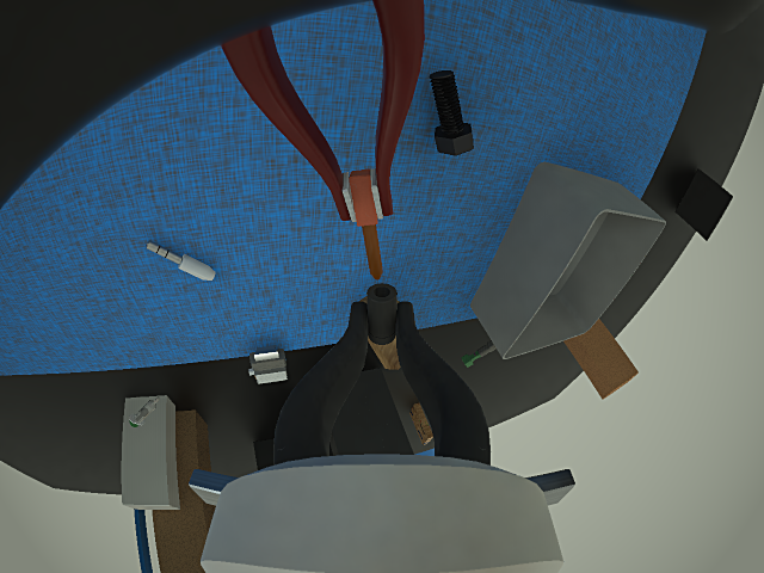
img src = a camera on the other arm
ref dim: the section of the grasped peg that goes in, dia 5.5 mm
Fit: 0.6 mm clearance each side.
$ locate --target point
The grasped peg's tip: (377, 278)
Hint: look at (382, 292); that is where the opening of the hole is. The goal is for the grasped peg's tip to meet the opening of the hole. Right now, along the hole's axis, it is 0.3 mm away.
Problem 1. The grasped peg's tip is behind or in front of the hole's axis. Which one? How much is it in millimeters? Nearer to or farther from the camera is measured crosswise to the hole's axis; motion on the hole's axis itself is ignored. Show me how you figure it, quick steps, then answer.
Tip at (377, 278), hole at (382, 292)
Gap along the axis ≈ 0.3 mm
Pushed straight in, it lands at (377, 278)
Its miss has a component of 13.5 px away from the viewer
Scale that way ≈ 1.5 px/mm
Offset = 13.5 / 1.5 = 9.0 mm
=> Behind, 9.0 mm
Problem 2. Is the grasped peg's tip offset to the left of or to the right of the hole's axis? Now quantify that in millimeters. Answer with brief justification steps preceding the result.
Tip at (377, 278), hole at (382, 292)
Gap along the axis ≈ 0.3 mm
Pushed straight in, it lands at (377, 278)
Its miss has a component of 4.4 px to the left
Scale that way ≈ 2.41 px/mm
Offset = 4.4 / 2.41 = 1.8 mm
=> Left, 1.8 mm
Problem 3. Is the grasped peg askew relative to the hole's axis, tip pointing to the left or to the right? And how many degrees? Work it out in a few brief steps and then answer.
Tip at (377, 278)
30 mm back along its center line: (367, 214)
If it were straight, that would be at (376, 214)
The difference has a component of 9.8 px to the left
At about 2.67 px/mm, that's 9.8 / 2.67 = 3.7 mm
Its rear end leans asin(3.7 / 30) = 7° that way, so its tip points to the right
=> Right, 7 deg
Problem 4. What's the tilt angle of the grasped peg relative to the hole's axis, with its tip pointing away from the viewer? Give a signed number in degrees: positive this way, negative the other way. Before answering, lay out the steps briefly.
Tip at (377, 278)
30 mm back along its center line: (367, 214)
If it were straight, that would be at (376, 214)
The difference has a component of 0.4 px away from the viewer
At about 1.15 px/mm, that's 0.4 / 1.15 = 0.3 mm
Its rear end leans asin(0.3 / 30) = 1° that way, so its tip points toward the viewer
=> -1
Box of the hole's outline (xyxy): [373, 286, 390, 297]
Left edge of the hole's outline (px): (373, 292)
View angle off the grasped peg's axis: 54 deg
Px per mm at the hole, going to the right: 2.5
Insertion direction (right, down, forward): [0.00, 0.78, 0.63]
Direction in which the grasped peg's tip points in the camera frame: [0.12, 0.78, 0.61]
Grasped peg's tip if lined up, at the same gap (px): (382, 291)
